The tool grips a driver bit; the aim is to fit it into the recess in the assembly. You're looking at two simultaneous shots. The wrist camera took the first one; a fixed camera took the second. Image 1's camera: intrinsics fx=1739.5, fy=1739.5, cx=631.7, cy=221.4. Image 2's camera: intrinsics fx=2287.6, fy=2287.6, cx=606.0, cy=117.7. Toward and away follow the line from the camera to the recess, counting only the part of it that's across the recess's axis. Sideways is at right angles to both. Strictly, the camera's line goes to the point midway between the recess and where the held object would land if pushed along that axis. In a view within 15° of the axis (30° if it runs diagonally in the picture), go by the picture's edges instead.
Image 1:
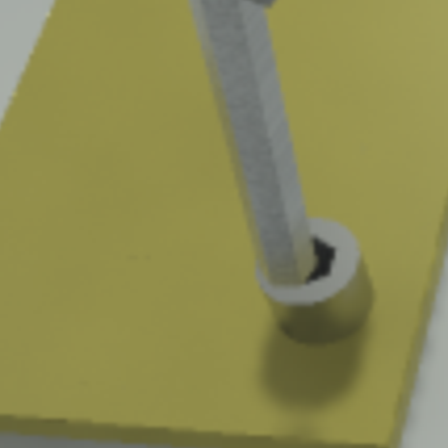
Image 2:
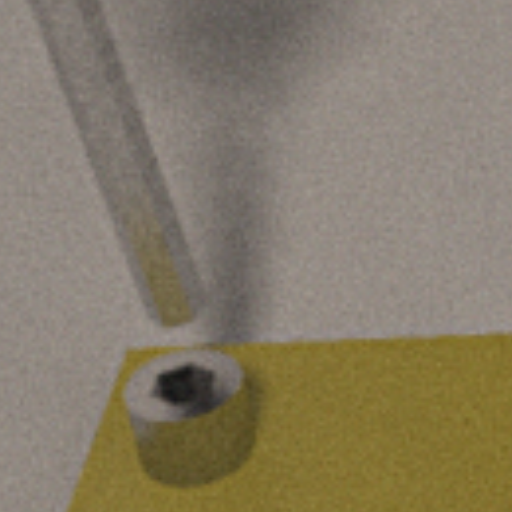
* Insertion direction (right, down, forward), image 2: [0.09, 0.85, 0.52]
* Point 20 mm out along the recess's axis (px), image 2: x=146, y=223
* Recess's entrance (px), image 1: x=307, y=260
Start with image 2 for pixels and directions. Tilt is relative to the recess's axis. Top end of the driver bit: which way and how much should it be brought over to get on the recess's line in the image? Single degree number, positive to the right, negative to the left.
6.5°
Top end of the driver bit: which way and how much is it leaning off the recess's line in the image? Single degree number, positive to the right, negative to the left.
-6.5°
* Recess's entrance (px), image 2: x=183, y=384
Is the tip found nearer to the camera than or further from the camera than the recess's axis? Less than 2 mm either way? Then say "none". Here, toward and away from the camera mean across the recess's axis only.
Further
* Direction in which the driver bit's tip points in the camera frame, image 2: [0.22, 0.86, 0.46]
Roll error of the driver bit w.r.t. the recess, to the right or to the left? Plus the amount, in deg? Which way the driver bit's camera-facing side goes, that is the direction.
Left, 16.6°
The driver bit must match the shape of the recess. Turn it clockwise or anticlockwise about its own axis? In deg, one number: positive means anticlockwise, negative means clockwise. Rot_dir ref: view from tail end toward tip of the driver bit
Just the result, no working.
16.6
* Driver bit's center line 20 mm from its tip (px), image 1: x=264, y=164
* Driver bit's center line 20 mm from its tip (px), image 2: x=118, y=148
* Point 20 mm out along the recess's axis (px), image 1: x=263, y=152
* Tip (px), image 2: x=180, y=313
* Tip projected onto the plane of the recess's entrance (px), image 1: x=299, y=294
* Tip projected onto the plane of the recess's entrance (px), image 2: x=189, y=356
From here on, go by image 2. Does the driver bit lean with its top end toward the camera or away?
away
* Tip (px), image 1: x=287, y=267
